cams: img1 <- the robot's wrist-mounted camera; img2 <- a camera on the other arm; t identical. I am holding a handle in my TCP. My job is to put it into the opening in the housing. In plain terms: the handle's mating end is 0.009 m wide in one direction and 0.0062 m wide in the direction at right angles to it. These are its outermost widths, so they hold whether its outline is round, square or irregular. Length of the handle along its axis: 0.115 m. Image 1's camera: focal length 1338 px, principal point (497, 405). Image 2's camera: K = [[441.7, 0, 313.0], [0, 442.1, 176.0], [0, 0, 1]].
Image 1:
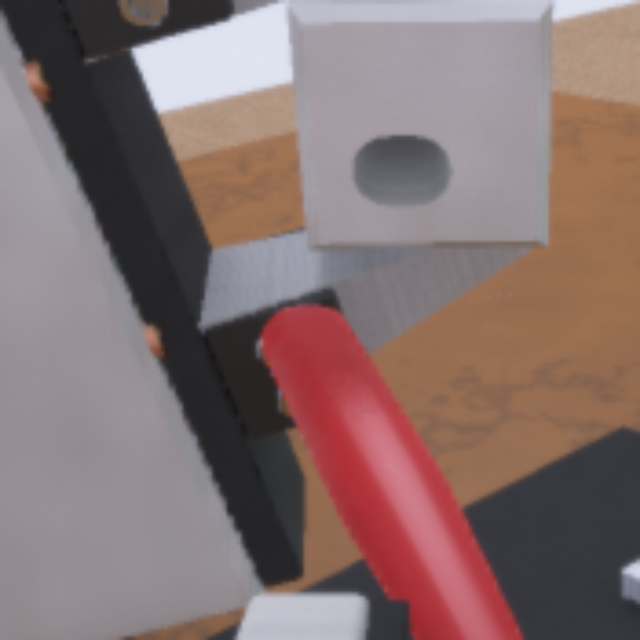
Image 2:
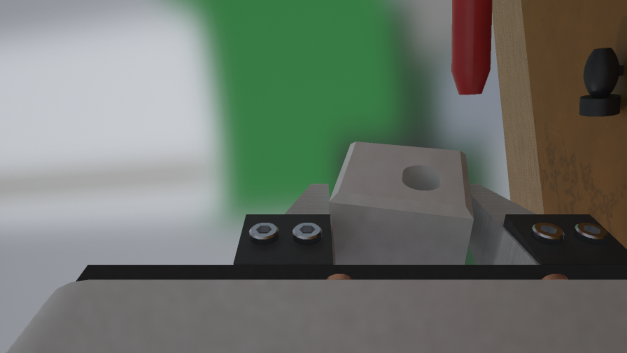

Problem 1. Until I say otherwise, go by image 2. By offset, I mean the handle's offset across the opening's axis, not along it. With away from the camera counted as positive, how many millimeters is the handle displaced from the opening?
-10.0 mm
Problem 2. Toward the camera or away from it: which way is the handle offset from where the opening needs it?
Toward
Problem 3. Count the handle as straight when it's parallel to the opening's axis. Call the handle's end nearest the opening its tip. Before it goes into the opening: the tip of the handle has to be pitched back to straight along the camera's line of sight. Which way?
Away from the lens
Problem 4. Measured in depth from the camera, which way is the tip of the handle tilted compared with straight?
Toward the camera
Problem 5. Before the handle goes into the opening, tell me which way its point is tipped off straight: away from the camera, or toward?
Toward
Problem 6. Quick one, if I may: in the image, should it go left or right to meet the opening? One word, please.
left
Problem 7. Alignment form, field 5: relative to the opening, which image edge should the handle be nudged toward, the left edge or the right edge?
Left edge
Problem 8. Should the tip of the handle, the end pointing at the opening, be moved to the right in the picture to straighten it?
No
